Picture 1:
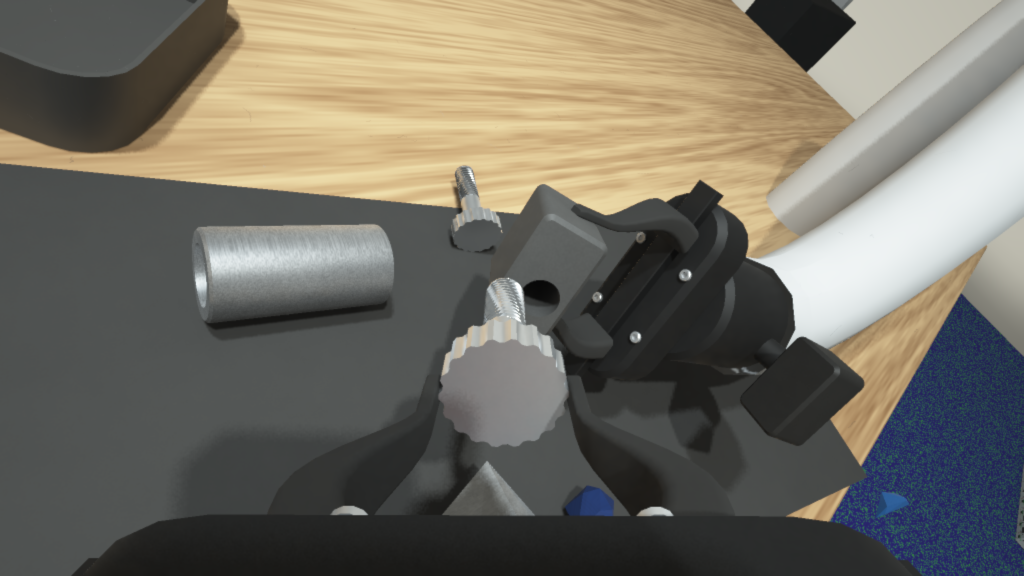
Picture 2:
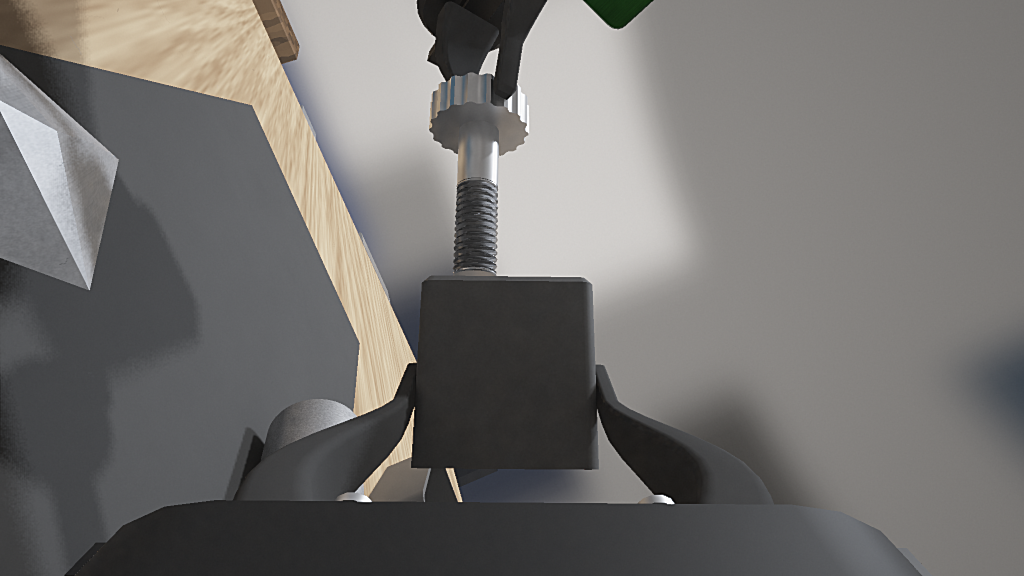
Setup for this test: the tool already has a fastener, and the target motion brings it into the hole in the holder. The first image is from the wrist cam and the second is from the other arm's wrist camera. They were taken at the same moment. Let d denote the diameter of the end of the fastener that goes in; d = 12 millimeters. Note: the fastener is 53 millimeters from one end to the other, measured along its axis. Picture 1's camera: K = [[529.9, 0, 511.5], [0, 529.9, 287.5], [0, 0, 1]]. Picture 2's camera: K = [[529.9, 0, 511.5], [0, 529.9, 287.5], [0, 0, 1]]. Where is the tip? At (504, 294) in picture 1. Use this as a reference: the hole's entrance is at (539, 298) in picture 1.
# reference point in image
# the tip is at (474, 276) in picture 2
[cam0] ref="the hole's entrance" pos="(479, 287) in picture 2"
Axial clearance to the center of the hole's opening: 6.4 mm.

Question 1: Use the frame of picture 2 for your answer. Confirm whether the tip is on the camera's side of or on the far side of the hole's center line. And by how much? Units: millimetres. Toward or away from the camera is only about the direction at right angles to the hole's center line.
12 mm to the far side
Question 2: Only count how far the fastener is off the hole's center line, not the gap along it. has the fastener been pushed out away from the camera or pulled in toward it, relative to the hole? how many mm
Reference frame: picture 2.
pushed out away from the camera, 12 mm
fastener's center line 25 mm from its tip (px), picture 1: (504, 333)
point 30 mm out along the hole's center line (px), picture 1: (545, 345)
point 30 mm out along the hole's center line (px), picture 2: (482, 175)
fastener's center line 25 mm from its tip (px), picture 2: (477, 191)
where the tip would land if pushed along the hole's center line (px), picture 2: (474, 299)
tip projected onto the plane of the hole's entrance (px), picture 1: (504, 286)
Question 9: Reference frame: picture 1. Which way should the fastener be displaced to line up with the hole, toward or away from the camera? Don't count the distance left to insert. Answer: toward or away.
away
